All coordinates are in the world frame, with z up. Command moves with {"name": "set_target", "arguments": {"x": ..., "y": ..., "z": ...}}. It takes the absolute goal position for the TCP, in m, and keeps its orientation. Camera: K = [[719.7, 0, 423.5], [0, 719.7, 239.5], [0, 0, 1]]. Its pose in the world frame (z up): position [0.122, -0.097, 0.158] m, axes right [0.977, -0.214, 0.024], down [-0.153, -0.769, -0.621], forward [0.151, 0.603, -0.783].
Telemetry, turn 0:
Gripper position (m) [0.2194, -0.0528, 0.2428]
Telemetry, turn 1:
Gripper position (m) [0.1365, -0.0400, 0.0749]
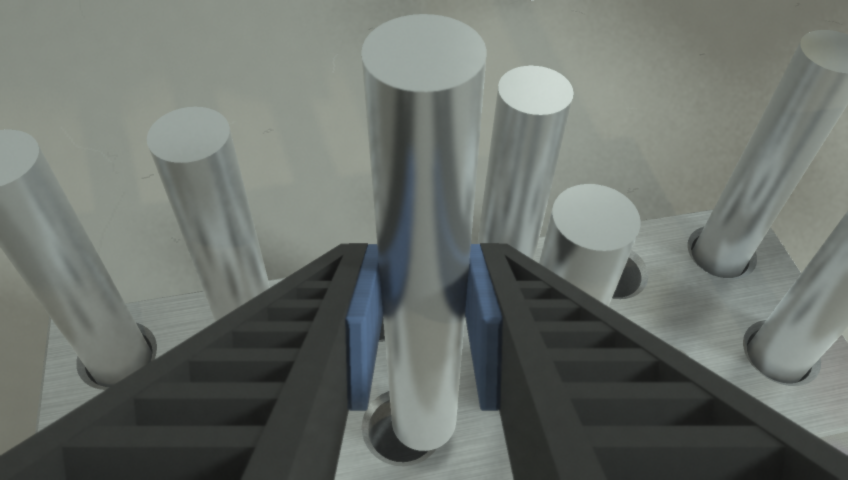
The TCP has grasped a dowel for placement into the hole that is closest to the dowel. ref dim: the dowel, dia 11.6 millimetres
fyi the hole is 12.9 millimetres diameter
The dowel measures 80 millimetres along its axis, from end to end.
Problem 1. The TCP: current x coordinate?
0.1365 m

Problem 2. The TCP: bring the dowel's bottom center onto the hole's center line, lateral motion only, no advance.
{"name": "set_target", "arguments": {"x": 0.1330, "y": -0.0382, "z": 0.0749}}
